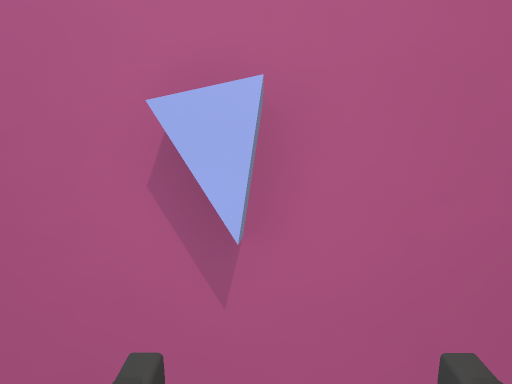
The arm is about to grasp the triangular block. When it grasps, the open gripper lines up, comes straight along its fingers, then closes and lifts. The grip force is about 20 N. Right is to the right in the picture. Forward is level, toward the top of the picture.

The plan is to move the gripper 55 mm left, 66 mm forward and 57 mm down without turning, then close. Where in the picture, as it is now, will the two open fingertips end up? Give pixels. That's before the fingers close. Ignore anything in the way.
(77, 153) and (241, 152)

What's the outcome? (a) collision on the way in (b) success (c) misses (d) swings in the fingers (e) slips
a

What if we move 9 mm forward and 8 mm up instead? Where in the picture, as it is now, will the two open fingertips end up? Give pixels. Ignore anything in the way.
(155, 346) and (454, 346)

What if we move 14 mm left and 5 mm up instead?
(101, 377) and (389, 378)

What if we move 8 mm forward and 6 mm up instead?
(158, 347) and (450, 347)
